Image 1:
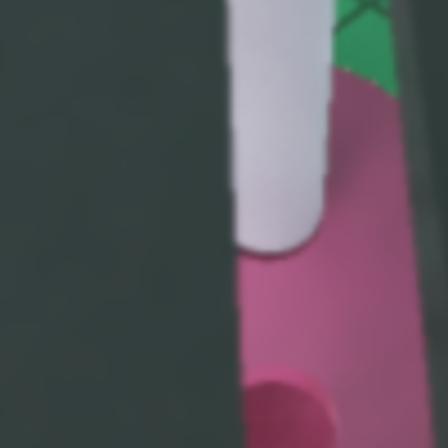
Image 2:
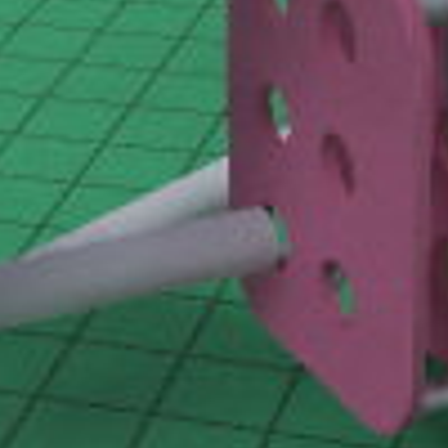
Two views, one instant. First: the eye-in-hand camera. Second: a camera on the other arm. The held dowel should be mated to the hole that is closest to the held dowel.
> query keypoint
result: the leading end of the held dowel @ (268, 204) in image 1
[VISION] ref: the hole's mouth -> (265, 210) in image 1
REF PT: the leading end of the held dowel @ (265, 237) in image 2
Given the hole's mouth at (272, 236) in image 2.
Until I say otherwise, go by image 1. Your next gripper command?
It's lined up and straight, so slide it straight in.

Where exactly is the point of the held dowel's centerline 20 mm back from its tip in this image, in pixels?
(272, 52)

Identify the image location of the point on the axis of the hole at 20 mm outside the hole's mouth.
(270, 60)

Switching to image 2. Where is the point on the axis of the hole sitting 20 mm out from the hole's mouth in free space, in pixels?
(143, 265)

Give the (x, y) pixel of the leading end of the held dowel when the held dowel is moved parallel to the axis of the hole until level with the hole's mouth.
(272, 235)

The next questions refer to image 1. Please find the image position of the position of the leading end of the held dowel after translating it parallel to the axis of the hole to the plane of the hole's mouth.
(267, 211)
